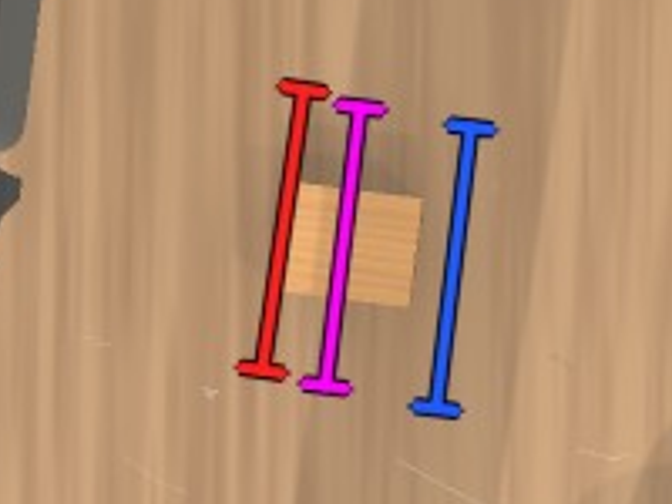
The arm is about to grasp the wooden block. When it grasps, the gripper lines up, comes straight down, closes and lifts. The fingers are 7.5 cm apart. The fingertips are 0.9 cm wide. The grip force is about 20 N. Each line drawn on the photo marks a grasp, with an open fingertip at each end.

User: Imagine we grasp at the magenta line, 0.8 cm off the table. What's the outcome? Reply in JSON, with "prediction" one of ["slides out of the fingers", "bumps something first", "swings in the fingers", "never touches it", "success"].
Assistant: {"prediction": "success"}
